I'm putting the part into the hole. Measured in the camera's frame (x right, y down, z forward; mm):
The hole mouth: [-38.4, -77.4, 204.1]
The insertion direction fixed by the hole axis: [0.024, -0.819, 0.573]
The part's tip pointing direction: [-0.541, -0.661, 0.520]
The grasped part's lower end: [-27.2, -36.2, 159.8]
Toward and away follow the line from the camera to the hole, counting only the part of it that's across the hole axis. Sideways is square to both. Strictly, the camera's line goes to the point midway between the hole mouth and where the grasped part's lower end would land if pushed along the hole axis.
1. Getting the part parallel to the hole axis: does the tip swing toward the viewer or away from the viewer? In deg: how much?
14.4° toward
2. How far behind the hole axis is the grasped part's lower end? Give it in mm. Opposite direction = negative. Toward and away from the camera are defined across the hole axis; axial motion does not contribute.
-15.9
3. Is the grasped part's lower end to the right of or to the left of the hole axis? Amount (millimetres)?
8.2 mm right
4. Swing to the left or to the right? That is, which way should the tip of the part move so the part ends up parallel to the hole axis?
Right
